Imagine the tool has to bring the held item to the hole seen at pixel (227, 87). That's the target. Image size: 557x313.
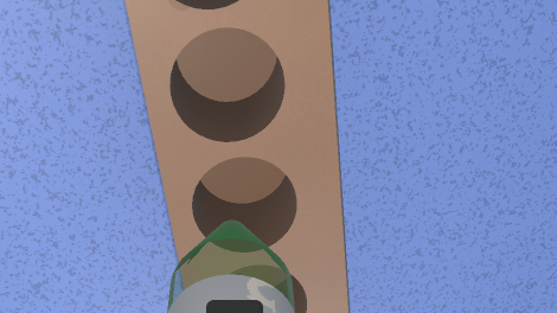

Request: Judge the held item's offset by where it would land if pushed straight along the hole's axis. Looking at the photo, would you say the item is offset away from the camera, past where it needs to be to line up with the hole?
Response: Yes
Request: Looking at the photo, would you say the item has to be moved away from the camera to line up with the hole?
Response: No
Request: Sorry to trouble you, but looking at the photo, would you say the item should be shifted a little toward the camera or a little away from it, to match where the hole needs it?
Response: toward
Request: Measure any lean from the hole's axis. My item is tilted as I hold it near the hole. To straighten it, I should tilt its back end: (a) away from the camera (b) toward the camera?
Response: b
